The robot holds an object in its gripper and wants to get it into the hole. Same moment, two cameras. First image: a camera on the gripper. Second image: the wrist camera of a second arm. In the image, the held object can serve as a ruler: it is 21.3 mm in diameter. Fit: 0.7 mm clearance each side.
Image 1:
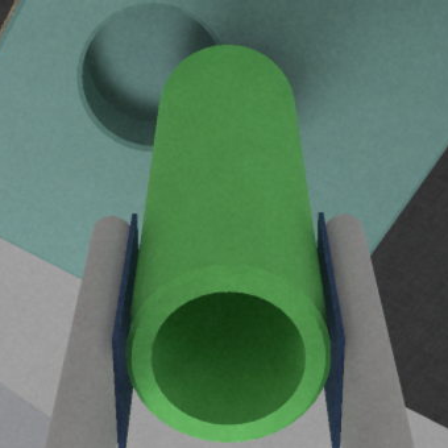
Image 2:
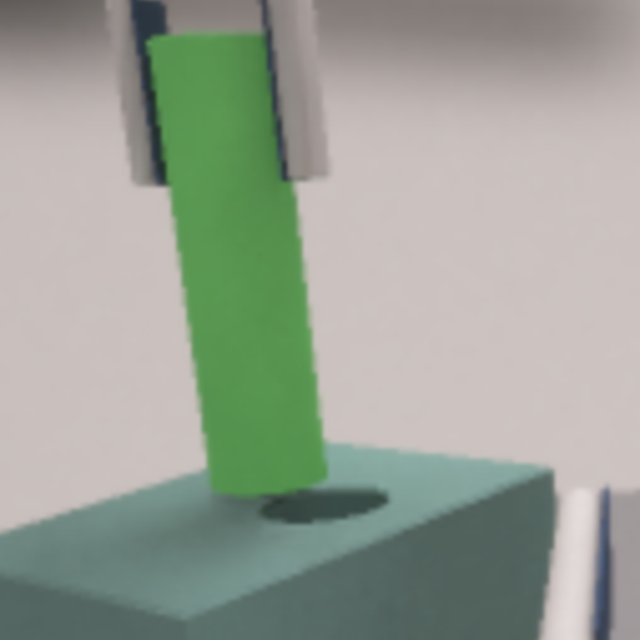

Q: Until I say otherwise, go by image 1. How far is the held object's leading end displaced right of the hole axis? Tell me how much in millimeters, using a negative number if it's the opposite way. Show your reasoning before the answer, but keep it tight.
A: Tip at (227, 111), hole at (153, 79)
Gap along the axis ≈ 3.8 mm
Pushed straight in, it lands at (226, 104)
Its miss has a component of 72.6 px right
Scale that way ≈ 6.32 px/mm
Offset = 72.6 / 6.32 = 11.5 mm
Final answer: 11.5
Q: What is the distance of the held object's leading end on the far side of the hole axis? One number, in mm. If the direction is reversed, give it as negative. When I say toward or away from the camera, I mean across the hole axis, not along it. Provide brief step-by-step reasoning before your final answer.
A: Image 1: tip at (227, 111), hole at (153, 79)
Image 2: tip at (269, 480), hole at (326, 503)
Let g be the gap along the axis, d the offset away from image 1's camera, and s the offset to the right in image 1
s ≈ 11.5 mm
In image 1 it looks 3.9 mm out along the axis: 0.28 g + 0.95 d - 0.1 s = 3.9
In image 2 it looks 5.5 mm out along the axis: 0.97 g + 0.24 d + 0.08 s = 5.5
Solving: g = 3.7 mm, d = 4.2 mm
Final answer: 4.2
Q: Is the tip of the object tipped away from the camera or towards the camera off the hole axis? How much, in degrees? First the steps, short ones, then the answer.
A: If it were straight, the object would be seen about 18° from end-on
It's seen about 19° from end-on
Its back end leans 19 - 18 = 1° away from the camera, so its tip points towards the camera
Final answer: towards, 1°
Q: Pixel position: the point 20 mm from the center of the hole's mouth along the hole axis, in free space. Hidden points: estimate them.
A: (150, 119)
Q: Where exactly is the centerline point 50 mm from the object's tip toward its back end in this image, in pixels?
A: (227, 249)
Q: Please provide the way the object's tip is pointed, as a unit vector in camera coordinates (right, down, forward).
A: [0.02, -0.48, 0.88]
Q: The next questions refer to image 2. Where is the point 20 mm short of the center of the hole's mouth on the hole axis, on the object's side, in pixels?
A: (310, 395)
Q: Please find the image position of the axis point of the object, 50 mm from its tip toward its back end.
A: (234, 200)
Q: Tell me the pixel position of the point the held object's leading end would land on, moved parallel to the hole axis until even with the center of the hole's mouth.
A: (272, 500)
